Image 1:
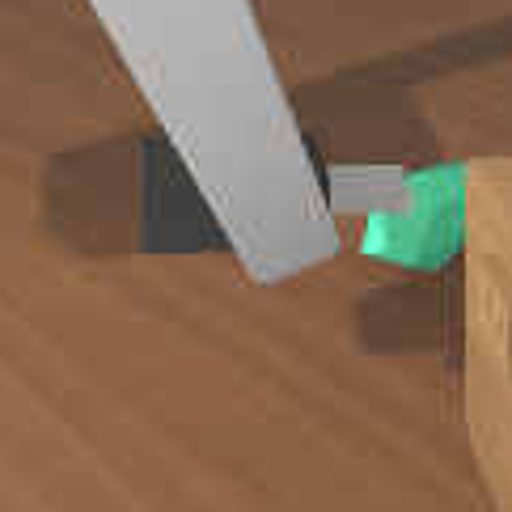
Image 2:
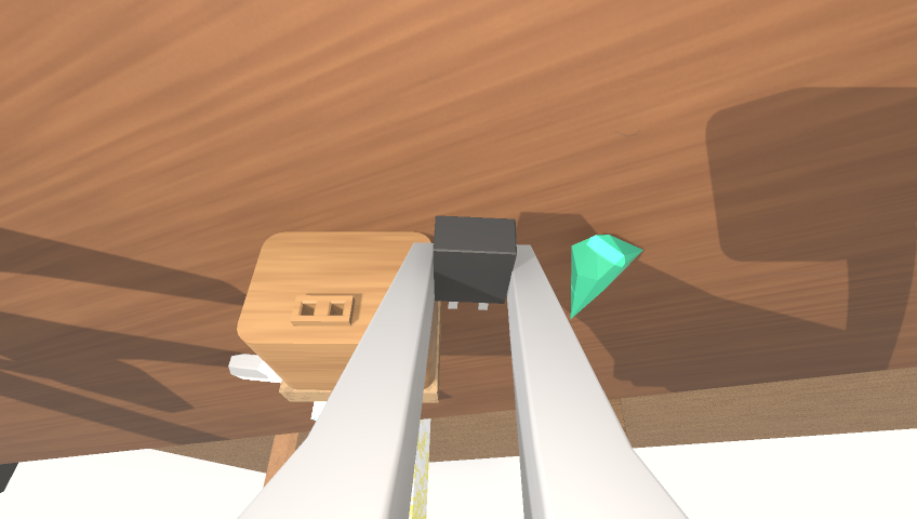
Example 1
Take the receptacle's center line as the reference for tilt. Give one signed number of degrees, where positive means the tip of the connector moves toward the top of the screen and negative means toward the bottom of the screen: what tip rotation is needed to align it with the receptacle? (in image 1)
3
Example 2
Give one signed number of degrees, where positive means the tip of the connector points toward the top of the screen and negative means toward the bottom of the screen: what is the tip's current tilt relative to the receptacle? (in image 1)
-3
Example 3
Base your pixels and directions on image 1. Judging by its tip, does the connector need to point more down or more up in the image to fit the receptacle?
up
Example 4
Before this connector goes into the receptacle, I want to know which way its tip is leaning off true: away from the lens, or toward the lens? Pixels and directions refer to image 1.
Toward the lens
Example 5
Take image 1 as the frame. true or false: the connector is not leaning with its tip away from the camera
true
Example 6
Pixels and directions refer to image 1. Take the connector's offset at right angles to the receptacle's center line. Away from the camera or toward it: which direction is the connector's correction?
Toward the camera.
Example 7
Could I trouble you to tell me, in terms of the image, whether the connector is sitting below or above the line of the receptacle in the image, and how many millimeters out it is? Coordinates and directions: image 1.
Above, 15.3 mm
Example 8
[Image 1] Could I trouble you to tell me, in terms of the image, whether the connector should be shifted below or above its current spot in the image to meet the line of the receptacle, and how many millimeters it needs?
Below, 15.3 mm
